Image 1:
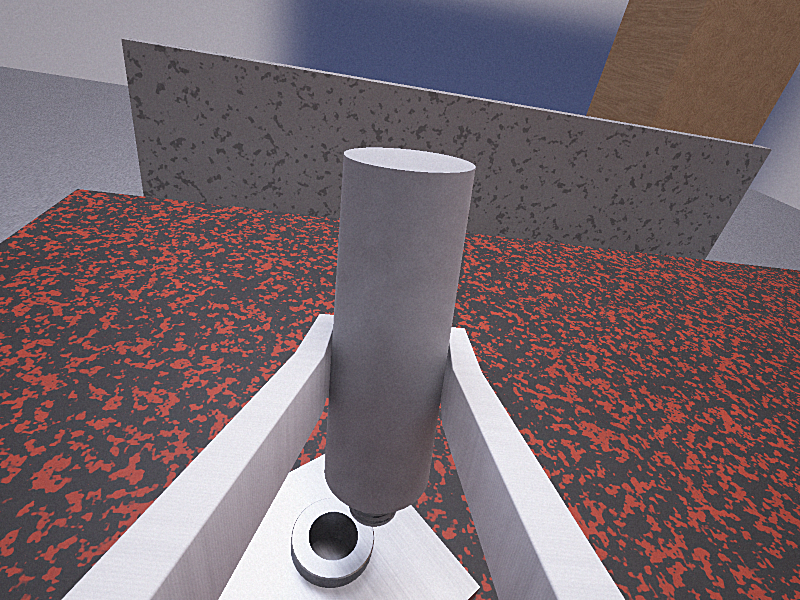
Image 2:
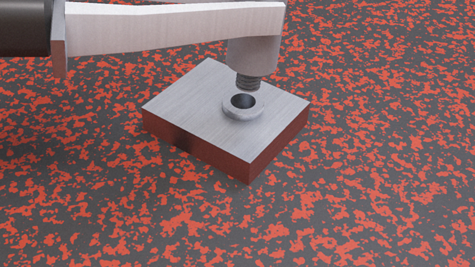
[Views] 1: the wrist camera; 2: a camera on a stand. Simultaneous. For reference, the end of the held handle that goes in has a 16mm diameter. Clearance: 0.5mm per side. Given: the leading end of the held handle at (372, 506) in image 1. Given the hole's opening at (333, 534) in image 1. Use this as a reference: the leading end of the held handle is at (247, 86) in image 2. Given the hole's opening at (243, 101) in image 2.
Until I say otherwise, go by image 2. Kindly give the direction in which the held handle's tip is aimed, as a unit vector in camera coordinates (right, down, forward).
[-0.12, 0.80, 0.59]
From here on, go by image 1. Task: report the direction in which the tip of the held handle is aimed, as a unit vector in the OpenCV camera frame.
[-0.09, 0.89, 0.45]
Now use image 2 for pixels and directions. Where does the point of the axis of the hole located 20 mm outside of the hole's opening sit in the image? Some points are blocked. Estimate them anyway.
(244, 76)
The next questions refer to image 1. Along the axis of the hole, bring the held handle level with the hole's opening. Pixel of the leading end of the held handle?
(364, 541)
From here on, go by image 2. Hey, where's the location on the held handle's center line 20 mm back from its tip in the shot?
(251, 58)
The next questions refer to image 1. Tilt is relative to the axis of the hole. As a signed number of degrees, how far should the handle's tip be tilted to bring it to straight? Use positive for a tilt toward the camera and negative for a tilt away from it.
-6°
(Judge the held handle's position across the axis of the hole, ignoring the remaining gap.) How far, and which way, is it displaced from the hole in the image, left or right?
10.9 mm right
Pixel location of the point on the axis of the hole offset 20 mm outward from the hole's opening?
(339, 500)
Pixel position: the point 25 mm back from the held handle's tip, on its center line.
(379, 447)
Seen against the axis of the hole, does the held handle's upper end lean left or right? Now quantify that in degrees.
5° left
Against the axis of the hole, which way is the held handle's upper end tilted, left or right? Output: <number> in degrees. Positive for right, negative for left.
-5
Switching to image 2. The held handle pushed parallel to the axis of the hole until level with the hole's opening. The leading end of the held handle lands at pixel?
(245, 111)
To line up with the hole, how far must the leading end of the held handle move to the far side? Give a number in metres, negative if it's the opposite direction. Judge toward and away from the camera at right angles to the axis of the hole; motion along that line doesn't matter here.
0.0107
